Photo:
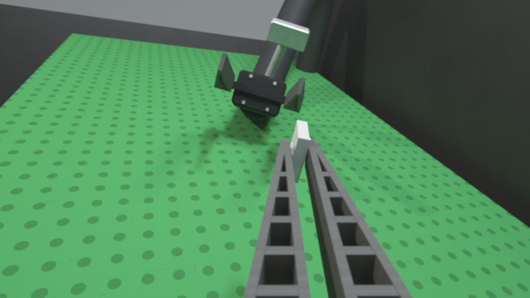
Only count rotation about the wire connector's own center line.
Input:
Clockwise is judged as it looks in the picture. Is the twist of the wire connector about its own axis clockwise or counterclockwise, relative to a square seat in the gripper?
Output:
clockwise
